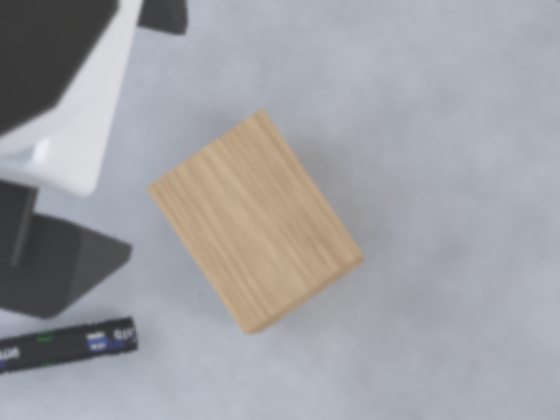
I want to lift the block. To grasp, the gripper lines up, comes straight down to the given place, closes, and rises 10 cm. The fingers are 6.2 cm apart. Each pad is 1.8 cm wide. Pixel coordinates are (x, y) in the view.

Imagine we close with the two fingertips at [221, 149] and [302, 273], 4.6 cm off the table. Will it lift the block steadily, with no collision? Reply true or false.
false
